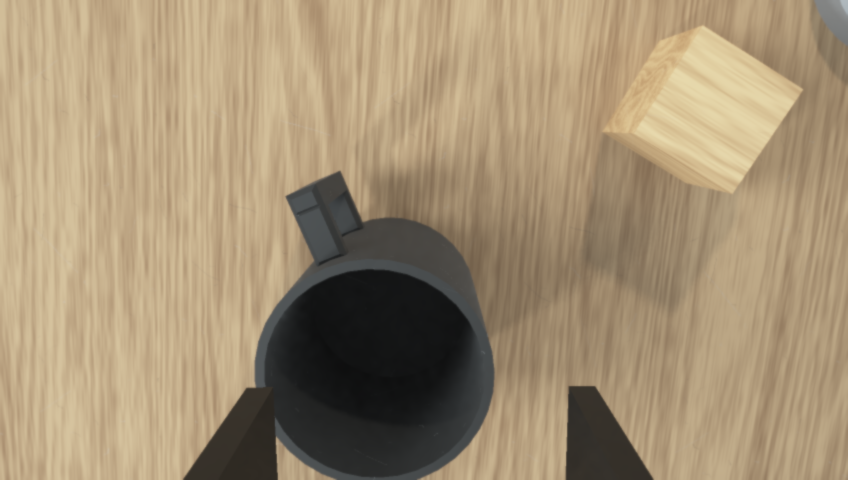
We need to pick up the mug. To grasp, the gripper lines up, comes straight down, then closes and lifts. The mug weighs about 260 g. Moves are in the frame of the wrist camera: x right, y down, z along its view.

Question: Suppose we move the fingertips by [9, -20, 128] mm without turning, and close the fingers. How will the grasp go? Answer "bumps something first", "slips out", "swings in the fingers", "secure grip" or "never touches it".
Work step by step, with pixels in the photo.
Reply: Open fingertips: [368, 294] and [518, 293]
Their height above the table: 52 mm
Way in: clear.
The fingers overlap it by 46 mm from their tips.
Width at the pads: 15 mm
Once gripped, the pads press on it about 10° from head-on.
Weight: about 260 g
Center of mass: [379, 314], 40 mm horizontally from the middle of where it's gripped
The pads can hold that.
Answer: secure grip
